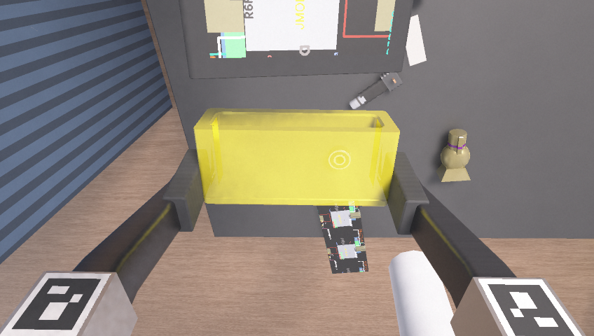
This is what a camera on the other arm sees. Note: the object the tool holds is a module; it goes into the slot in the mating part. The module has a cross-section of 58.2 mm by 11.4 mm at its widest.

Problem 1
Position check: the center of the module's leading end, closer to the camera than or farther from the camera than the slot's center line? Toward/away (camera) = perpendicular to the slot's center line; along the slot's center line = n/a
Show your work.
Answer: Leading end at [298, 71], slot at [296, 119]
Gap along the axis ≈ 20.9 mm
Pushed straight in, it lands at [297, 139]
Its miss has a component of 20.4 px closer to the camera
Scale that way ≈ 1.12 px/mm
Offset = 20.4 / 1.12 = 18.2 mm
So: closer

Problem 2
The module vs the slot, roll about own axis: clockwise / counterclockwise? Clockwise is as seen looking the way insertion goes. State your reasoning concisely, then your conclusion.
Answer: Across its leading end, its midline runs from [190, 74] to [394, 68]
Matched to the slot, that would run from [194, 69] to [402, 72]
So it's rolled about 12° counterclockwise
So: counterclockwise
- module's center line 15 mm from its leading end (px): [299, 11]
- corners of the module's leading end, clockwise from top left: [192, 69], [386, 64], [404, 72], [188, 79]
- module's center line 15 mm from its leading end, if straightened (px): [299, 11]
